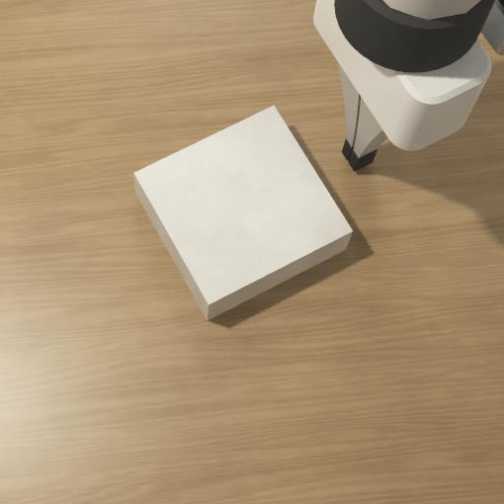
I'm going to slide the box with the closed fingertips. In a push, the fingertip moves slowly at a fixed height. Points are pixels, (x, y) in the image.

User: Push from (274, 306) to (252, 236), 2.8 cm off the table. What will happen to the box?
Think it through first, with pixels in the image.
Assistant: In the image, it goes mostly up.
The center of mass is at (240, 211). Projected to the push's height, it's at (242, 204).
The push's line passes through the center of mass.
Pushing up, through the center of mass, slides it with almost no turn.
Answer: It slides along with almost no turn.
